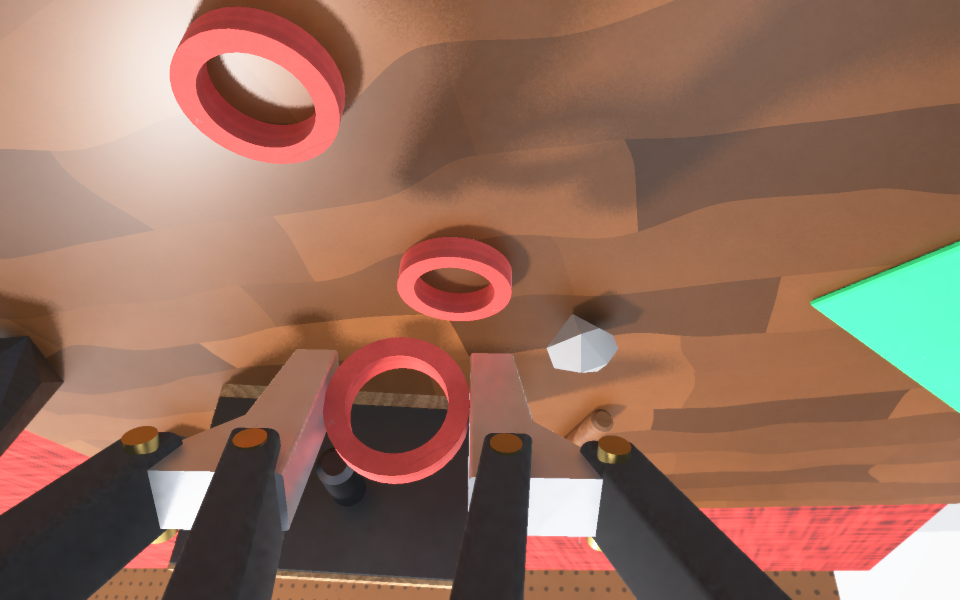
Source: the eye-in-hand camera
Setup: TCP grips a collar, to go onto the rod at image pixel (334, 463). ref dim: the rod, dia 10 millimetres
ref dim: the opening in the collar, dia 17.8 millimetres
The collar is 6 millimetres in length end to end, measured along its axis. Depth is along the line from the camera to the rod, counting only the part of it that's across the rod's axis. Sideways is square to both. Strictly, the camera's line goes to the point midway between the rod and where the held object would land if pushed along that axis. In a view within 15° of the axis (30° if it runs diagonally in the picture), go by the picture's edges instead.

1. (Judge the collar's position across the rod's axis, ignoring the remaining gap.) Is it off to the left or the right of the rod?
right
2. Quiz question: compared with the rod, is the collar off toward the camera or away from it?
Toward it
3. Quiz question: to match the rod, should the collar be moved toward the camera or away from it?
Away from it
